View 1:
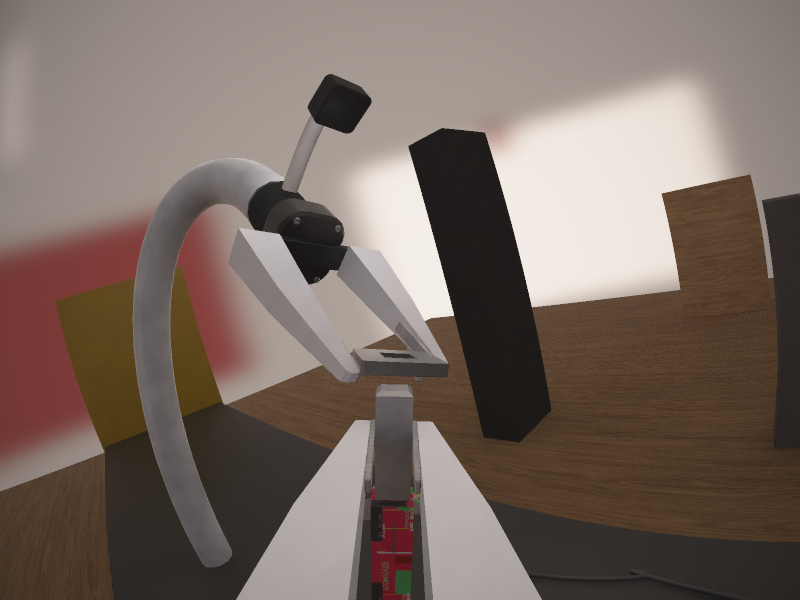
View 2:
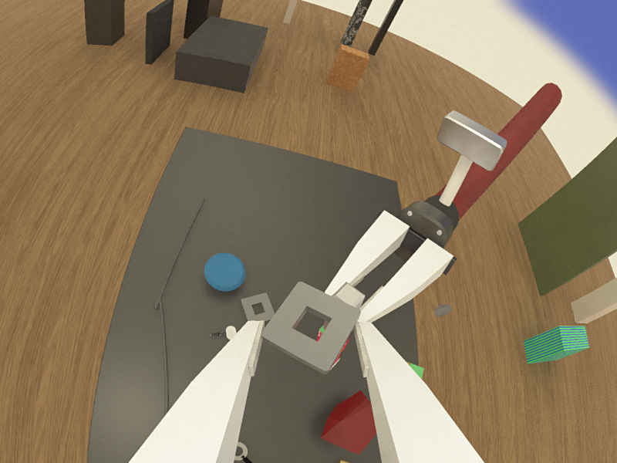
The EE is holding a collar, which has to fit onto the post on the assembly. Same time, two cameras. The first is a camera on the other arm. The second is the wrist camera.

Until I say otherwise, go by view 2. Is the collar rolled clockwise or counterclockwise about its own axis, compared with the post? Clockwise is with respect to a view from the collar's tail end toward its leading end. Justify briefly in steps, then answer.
Across its leading end, its midline runs from (281, 311) to (344, 344)
Matched to the post, that would run from (285, 306) to (340, 350)
So it's rolled about 12° counterclockwise
So: counterclockwise
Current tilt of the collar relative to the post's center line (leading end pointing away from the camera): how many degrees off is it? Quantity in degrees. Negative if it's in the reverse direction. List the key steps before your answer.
If it were straight, the collar would be seen about 24° from end-on
It's seen about 25° from end-on
Its tail end leans 25 - 24 = 1° farther from the camera, so its leading end points closer to the camera
So: -1
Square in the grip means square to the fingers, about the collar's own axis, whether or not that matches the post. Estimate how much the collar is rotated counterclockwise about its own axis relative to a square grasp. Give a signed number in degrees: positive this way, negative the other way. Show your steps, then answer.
Across its leading end, its midline runs from (281, 311) to (344, 344)
Square in the fingers, that would run from (275, 327) to (348, 328)
So it's rolled about 30° clockwise
So: -30
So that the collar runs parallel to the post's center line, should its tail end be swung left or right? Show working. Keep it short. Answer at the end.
Leading end at (312, 328)
10 mm back along its center line: (312, 320)
If it were straight, that would be at (313, 321)
The difference has a component of 1.1 px left
At about 1.81 px/mm, that's 1.1 / 1.81 = 0.6 mm
Its tail end leans asin(0.6 / 10) = 3° that way, so its leading end points right
So: right
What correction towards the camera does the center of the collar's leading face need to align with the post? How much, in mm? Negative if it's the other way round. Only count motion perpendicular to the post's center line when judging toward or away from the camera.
-29.8
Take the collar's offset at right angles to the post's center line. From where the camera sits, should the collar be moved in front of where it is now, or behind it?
behind
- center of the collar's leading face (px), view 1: (396, 368)
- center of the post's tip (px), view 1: (394, 387)
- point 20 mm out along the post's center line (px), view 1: (395, 342)
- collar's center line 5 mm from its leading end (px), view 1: (397, 358)
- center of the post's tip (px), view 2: (348, 294)
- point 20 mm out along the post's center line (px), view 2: (354, 277)
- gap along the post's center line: 2.0 mm
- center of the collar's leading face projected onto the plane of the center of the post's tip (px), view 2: (311, 329)
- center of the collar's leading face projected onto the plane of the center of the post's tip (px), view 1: (396, 372)
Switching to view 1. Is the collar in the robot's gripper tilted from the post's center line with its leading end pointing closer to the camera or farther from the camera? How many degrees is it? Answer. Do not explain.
1° closer
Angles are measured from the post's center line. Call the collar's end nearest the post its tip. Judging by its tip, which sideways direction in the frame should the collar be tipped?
Right
